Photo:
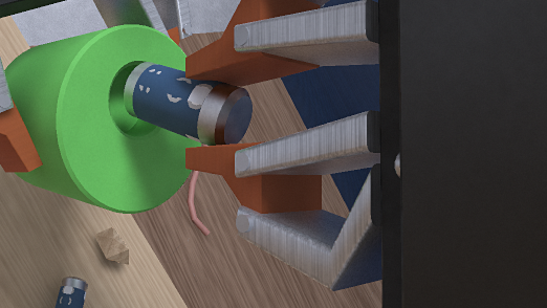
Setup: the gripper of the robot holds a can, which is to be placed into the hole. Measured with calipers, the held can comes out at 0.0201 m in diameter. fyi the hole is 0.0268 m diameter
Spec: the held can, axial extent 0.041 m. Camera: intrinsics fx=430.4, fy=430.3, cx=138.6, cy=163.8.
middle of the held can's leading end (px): (139, 88)
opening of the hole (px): (140, 101)
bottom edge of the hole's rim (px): (141, 136)
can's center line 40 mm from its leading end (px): (236, 121)
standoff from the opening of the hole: 4.0 mm
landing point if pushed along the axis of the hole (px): (132, 89)
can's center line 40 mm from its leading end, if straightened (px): (226, 84)
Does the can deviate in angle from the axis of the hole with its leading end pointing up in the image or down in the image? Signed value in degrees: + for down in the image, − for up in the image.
-16
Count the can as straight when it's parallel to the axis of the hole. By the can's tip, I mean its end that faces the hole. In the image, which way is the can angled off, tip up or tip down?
Tip up
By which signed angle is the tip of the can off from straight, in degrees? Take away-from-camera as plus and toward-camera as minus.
-11°
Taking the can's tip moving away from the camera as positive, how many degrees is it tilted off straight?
-11°
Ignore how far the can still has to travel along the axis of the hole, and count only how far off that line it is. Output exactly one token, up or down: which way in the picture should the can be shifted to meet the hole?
down
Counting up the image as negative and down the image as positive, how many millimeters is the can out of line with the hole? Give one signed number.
-4.5 mm
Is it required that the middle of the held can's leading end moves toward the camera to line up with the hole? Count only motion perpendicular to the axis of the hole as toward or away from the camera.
no
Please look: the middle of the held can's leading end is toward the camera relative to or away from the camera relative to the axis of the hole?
toward
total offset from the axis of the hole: 6.0 mm
